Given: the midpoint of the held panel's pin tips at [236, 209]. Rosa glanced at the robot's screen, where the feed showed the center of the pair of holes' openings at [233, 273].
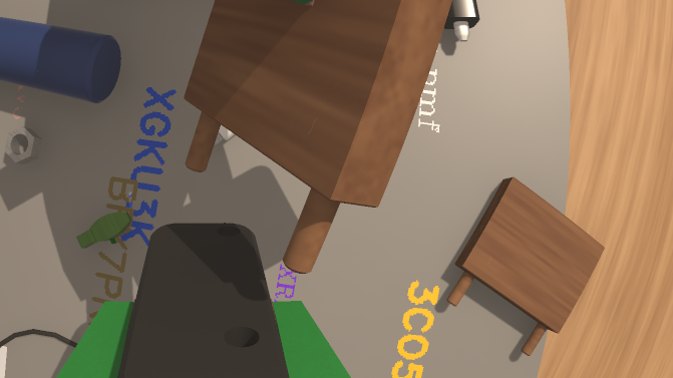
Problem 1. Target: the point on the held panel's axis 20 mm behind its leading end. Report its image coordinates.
[267, 121]

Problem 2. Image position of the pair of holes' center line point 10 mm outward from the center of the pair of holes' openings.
[234, 231]

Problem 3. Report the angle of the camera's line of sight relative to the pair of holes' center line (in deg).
62

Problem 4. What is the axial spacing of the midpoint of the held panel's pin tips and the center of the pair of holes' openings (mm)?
13.7

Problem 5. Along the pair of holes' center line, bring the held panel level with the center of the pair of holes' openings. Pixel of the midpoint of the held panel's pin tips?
[235, 267]

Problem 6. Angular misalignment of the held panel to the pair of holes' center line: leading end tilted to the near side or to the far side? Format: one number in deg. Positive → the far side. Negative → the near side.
-2

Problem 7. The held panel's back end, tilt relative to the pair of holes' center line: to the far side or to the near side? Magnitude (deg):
2 degrees to the far side

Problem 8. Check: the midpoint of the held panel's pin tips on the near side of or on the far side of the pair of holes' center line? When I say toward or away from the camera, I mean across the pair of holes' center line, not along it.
Far side

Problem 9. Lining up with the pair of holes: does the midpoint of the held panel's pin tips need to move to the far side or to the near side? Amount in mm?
3.2 mm to the near side

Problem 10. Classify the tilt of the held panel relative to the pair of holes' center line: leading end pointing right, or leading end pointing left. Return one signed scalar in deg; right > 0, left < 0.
-18

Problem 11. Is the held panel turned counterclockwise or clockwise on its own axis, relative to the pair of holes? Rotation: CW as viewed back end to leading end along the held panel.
Counterclockwise

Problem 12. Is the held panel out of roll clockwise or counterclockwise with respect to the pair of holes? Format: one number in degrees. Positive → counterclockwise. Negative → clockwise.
24
